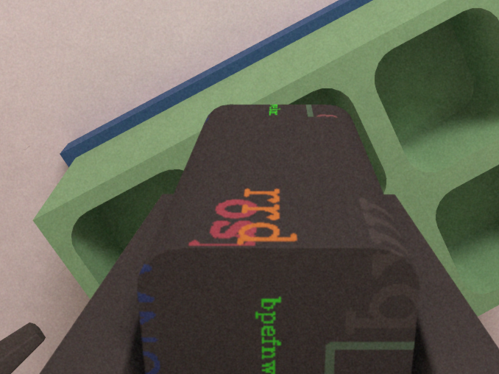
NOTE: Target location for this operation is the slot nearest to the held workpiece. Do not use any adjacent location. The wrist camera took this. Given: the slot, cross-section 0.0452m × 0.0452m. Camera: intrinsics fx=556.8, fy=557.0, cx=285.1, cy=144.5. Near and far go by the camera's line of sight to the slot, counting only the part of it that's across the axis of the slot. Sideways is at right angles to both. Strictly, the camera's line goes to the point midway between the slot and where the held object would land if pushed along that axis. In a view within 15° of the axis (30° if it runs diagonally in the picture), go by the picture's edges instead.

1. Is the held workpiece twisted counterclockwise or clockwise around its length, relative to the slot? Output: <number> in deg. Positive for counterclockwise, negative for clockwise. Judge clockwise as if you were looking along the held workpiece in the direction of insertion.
-27
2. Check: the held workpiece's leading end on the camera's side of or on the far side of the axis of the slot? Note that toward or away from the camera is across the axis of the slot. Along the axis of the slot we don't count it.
Camera's side
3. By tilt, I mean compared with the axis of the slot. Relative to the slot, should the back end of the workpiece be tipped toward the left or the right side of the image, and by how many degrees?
Toward the right side, 10 degrees
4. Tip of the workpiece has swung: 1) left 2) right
2
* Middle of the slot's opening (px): (307, 170)
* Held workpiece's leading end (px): (279, 175)
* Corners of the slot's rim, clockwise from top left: (212, 145), (340, 76), (395, 194), (277, 258)
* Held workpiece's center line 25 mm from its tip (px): (278, 218)
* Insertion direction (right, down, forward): [-0.16, -0.26, 0.95]
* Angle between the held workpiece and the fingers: 16°
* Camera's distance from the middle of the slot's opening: 18.0 cm
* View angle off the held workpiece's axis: 23°
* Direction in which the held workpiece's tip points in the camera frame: [-0.01, -0.33, 0.94]
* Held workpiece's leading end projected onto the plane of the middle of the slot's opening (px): (264, 144)
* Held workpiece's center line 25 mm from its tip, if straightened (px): (296, 210)
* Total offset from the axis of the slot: 17 mm
